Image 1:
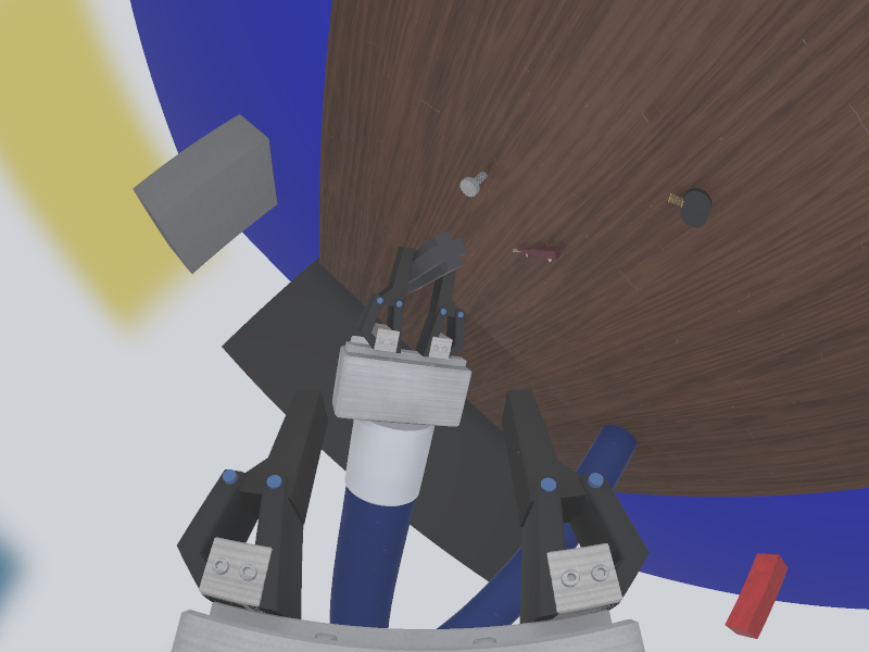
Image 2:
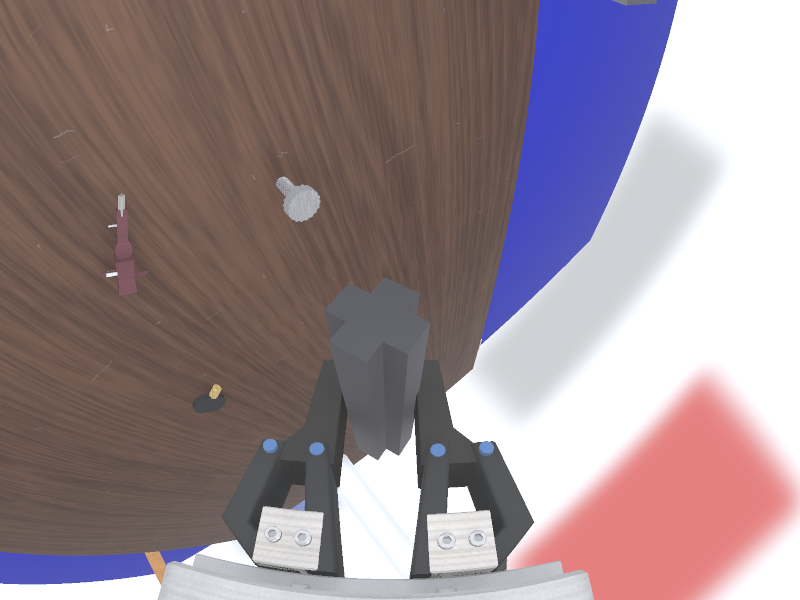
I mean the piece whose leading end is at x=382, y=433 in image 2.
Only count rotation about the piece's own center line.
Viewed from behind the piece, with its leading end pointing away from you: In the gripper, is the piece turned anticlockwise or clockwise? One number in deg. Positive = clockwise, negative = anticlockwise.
32
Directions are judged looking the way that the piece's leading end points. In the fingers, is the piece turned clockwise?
yes
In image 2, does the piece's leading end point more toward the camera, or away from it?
away
